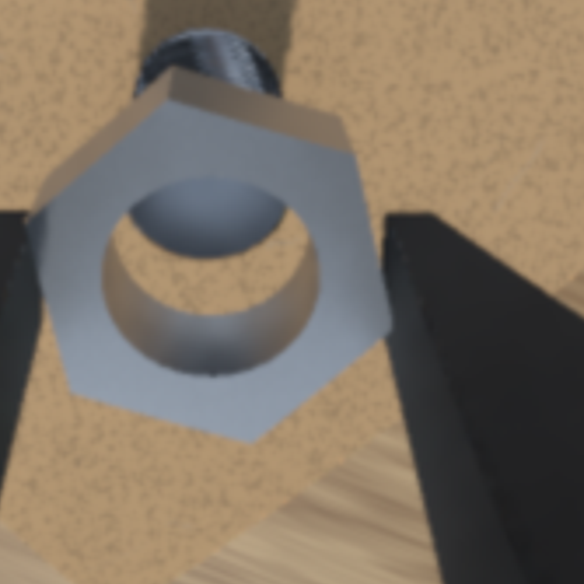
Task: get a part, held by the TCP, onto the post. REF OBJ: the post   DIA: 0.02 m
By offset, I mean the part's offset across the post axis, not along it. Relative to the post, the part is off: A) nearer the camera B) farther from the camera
B

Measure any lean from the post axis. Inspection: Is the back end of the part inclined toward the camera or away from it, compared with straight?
The back end is inclined 4° toward the camera.

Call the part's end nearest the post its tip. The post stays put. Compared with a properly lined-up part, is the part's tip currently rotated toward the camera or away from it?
The tip is rotated 4° away from the camera.
